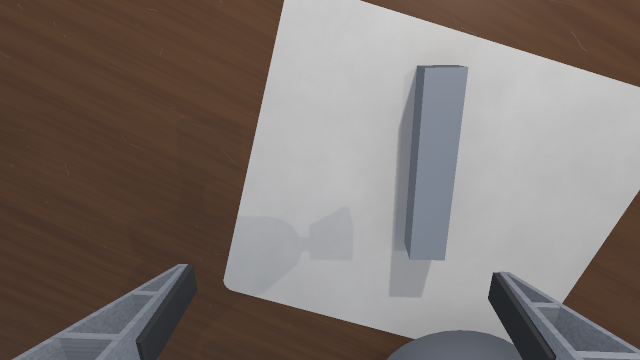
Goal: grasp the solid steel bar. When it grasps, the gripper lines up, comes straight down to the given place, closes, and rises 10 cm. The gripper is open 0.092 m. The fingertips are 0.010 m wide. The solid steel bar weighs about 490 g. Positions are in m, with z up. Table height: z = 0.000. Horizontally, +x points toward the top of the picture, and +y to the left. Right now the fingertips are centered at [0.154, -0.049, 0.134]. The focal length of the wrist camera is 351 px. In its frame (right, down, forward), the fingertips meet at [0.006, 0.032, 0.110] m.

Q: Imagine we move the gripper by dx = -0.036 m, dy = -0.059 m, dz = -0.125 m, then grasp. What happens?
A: It's held firmly, and lifts cleanly.
